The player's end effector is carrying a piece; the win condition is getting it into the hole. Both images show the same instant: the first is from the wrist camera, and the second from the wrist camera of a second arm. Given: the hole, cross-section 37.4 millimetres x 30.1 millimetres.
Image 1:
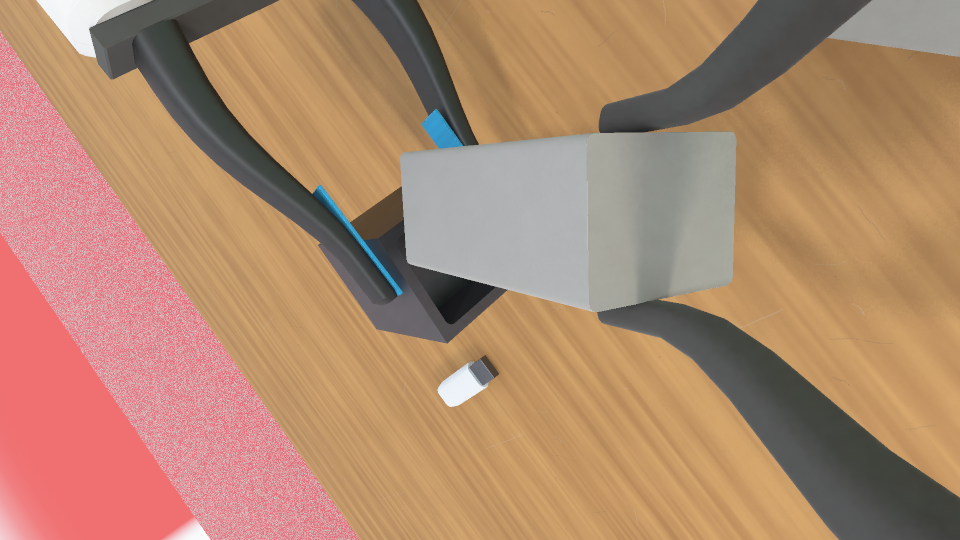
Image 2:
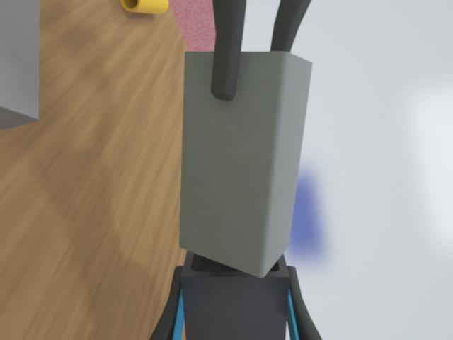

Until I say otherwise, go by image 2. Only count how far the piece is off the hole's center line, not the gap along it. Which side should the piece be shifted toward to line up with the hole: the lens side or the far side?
the far side

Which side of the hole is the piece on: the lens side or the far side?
the lens side

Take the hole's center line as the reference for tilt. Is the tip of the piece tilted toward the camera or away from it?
toward

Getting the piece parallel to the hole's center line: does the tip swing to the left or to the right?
Right

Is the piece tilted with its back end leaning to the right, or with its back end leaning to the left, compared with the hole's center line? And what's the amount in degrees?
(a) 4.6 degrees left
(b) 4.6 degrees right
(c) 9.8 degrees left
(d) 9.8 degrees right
b

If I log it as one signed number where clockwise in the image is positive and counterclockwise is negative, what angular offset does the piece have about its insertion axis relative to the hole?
28.6°

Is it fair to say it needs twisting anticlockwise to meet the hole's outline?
Yes

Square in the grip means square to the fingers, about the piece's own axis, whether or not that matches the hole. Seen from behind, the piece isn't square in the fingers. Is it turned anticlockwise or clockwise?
anticlockwise

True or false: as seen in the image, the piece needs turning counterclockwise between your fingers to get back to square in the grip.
False

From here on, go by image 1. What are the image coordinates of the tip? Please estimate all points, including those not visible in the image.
(464, 204)

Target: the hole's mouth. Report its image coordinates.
(468, 248)

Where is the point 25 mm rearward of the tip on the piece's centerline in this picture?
(516, 208)

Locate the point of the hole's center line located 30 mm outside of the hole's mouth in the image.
(529, 244)

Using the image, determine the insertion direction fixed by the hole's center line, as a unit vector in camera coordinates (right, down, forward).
[-0.54, -0.01, 0.84]

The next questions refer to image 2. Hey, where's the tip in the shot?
(235, 245)

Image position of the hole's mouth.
(234, 250)

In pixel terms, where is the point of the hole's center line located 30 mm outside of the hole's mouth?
(234, 190)

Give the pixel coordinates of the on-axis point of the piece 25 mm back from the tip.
(240, 186)

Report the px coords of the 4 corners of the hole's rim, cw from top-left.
(197, 233), (271, 232), (280, 271), (189, 271)

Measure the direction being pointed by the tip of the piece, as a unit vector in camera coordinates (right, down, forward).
[-0.07, 0.97, 0.25]

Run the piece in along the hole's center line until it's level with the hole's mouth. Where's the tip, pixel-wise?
(235, 269)

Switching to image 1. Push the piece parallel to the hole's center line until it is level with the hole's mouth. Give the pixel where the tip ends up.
(443, 208)

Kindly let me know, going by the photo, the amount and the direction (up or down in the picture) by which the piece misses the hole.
Up, 12.2 mm
